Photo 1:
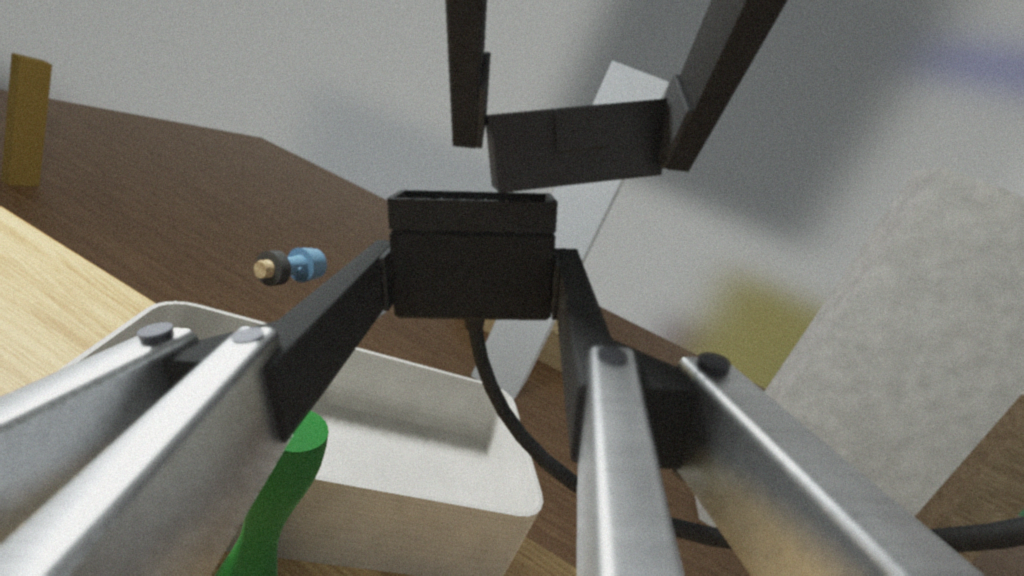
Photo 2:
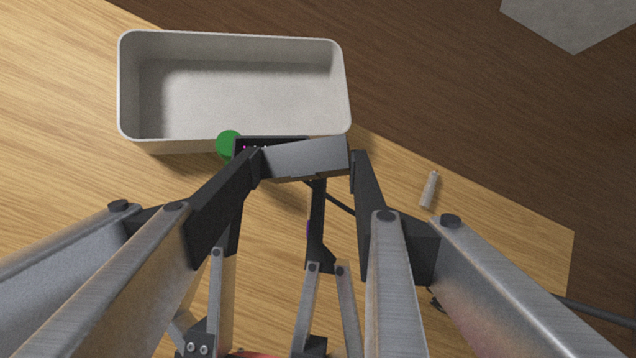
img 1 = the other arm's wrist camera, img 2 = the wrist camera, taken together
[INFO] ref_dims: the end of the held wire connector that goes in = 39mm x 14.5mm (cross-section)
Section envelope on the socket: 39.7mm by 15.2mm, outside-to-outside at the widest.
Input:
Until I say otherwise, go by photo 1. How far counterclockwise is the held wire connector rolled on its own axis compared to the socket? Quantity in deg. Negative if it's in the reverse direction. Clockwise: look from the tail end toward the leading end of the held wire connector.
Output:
7

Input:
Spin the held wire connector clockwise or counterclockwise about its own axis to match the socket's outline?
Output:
Clockwise

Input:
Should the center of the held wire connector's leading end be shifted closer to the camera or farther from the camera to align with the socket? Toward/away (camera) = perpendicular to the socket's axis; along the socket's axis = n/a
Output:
Farther

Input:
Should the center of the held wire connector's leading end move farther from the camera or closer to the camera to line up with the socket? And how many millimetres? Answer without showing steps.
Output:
6.9 mm farther

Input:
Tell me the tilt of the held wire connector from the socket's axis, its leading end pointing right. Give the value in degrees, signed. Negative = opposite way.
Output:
7

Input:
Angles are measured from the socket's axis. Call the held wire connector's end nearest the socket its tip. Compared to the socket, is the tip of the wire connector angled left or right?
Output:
Right.

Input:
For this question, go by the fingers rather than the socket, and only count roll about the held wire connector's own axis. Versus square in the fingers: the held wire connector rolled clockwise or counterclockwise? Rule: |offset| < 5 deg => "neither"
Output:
Counterclockwise

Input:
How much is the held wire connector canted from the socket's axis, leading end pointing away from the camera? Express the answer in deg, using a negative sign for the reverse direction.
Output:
0

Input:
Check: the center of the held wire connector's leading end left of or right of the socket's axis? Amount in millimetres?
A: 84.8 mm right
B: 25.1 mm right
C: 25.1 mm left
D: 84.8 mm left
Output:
B

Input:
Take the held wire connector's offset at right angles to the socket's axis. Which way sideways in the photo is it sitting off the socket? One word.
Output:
right
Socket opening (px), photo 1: (474, 195)
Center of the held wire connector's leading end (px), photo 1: (573, 181)
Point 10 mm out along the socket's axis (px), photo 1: (474, 156)
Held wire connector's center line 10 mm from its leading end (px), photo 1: (571, 138)
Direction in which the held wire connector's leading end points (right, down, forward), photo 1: [0.09, 0.94, 0.32]
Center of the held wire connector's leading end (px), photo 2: (312, 165)
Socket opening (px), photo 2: (269, 151)
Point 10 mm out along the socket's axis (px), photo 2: (262, 146)
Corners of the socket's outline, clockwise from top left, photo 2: (235, 138), (306, 138), (304, 166), (233, 165)
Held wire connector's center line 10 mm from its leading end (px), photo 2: (306, 160)
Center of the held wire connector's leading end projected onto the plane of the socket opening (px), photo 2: (313, 167)
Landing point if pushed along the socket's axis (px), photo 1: (571, 202)
